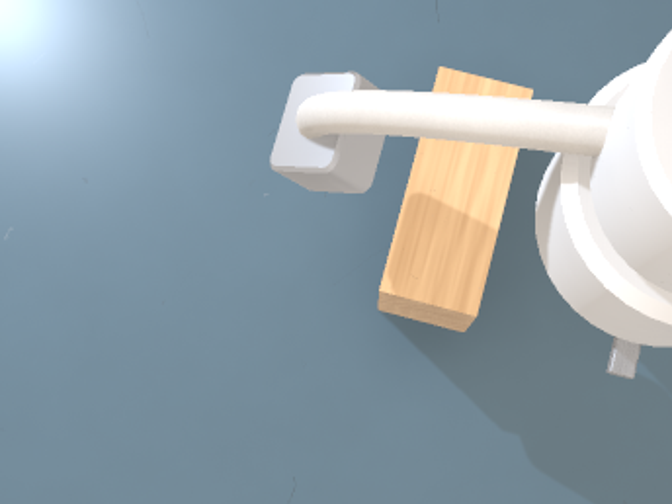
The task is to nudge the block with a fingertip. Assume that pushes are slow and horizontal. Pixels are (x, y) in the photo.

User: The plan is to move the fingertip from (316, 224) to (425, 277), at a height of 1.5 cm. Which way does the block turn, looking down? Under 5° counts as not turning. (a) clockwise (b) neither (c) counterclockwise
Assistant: c
